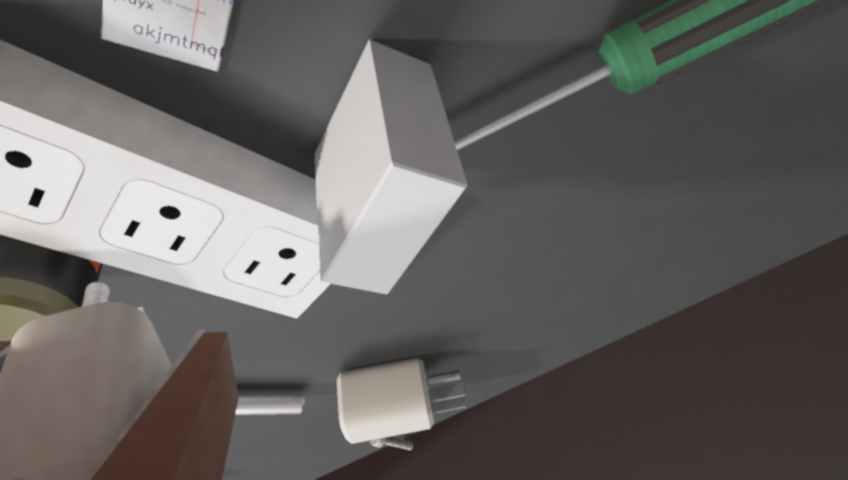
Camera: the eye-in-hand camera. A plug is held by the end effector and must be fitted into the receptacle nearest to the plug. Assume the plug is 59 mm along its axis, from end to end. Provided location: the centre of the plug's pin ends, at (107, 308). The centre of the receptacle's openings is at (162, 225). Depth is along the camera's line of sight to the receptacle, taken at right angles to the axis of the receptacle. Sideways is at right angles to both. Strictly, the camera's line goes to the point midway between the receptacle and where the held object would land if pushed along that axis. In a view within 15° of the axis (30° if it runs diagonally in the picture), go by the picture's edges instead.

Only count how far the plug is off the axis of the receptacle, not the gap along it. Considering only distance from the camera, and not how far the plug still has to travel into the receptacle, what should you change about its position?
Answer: Move it farther from the camera

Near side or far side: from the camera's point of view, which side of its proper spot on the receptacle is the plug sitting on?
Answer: Near side
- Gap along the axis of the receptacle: 31.3 mm

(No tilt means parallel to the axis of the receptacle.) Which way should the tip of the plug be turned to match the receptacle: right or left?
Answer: Right

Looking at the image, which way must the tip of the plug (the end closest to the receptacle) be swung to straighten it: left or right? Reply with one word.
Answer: right
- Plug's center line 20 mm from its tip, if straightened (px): (87, 383)

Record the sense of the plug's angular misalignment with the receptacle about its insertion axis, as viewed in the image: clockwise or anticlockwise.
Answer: anticlockwise

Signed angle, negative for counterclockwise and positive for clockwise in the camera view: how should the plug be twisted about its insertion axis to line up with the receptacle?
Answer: 40°

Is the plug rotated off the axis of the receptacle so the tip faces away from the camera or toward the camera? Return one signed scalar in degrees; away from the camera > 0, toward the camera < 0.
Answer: 17

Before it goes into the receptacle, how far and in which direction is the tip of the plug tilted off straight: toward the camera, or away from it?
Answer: 17° away from the camera
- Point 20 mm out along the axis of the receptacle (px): (150, 280)
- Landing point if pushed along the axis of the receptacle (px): (132, 215)
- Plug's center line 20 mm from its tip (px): (99, 366)
